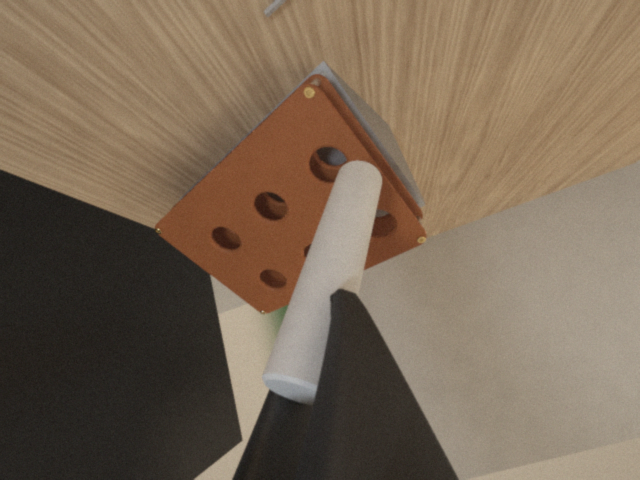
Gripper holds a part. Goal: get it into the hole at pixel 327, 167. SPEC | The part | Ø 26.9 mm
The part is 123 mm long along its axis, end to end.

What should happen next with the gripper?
Tilt the part's tail end 5° to the right and 10° nearer to the camera, pivoting on its leading end. Shift the part 21.8 mm to the left and 11.2 mm further from the camera. Then guide it straight in.
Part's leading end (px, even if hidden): [359, 178]
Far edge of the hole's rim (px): [324, 184]
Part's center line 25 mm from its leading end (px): [351, 206]
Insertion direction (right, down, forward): [0.16, -0.63, 0.76]
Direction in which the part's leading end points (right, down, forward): [0.26, -0.74, 0.62]
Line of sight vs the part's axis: 38°
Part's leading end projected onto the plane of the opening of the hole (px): [362, 158]
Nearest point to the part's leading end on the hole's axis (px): [321, 187]
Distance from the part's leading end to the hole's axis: 24.5 mm
